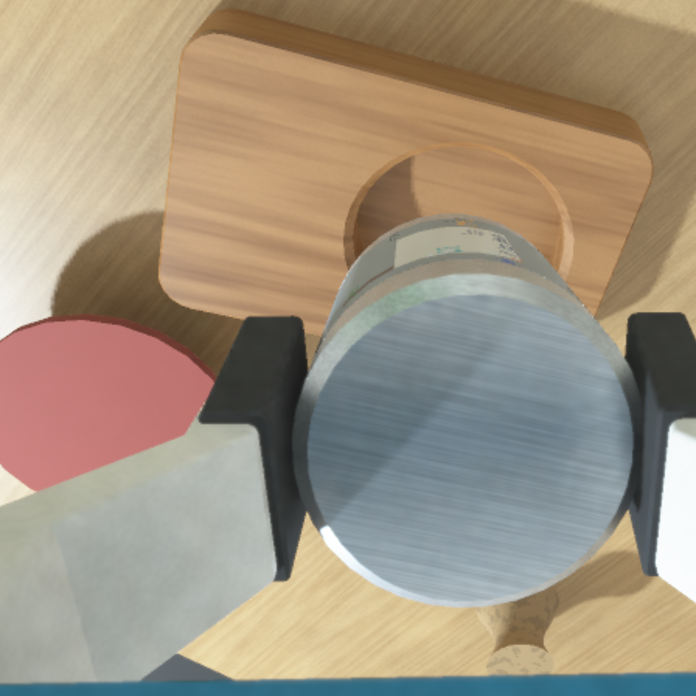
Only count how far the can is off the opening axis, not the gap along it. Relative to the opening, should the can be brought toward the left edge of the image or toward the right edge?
It should be brought toward the right edge.
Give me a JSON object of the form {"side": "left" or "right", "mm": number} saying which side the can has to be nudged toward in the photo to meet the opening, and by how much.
{"side": "right", "mm": 1.3}
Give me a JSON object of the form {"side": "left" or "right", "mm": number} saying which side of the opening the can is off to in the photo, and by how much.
{"side": "left", "mm": 1.3}
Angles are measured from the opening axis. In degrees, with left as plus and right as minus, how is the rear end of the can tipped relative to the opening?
-3°
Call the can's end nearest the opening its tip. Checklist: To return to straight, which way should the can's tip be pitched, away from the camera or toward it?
The tip should be pitched 21° toward the camera.
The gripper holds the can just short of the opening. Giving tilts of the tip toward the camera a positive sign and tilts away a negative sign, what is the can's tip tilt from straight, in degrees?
-21°
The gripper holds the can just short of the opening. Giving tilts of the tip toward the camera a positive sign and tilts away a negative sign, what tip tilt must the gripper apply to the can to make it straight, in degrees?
+21°
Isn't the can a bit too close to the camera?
Yes
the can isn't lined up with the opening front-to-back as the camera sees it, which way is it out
forward, toward the camera
